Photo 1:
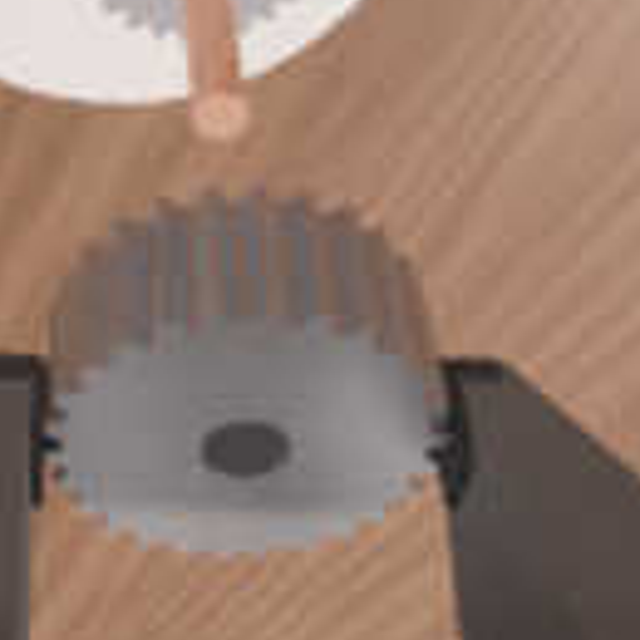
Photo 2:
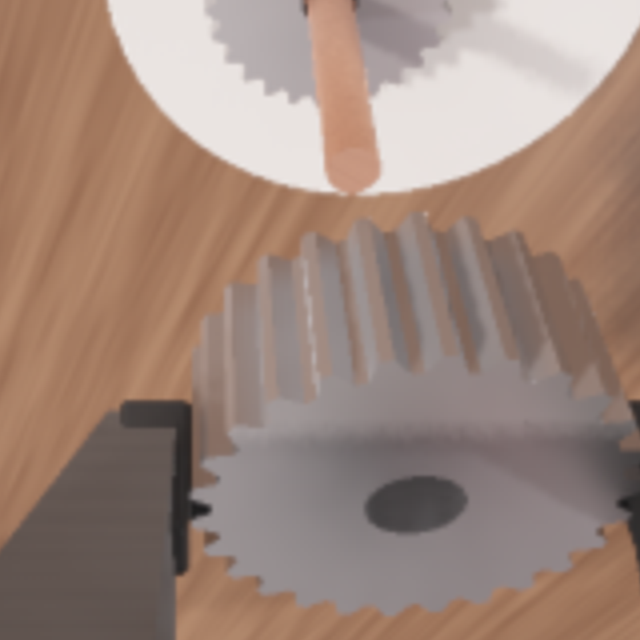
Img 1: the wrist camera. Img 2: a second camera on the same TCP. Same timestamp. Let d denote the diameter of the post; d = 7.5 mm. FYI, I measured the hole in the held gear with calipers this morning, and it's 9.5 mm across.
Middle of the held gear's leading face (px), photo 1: (235, 327)
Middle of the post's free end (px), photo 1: (220, 116)
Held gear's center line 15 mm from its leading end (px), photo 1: (244, 433)
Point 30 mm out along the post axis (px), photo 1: (239, 281)
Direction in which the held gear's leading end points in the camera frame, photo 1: [-0.01, -0.76, 0.64]
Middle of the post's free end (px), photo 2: (353, 171)
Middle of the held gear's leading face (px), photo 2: (390, 364)
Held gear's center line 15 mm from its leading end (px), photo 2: (412, 485)
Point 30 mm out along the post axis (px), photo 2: (376, 337)
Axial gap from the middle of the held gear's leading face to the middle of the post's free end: 35.6 mm
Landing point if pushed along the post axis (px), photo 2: (359, 160)
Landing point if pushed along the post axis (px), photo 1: (213, 126)
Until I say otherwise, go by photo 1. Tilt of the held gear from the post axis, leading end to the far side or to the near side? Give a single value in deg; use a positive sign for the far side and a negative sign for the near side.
1
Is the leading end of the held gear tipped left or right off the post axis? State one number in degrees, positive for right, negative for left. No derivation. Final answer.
1
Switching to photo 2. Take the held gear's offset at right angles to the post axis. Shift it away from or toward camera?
Away
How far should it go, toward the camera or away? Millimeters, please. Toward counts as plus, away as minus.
-1.5 mm
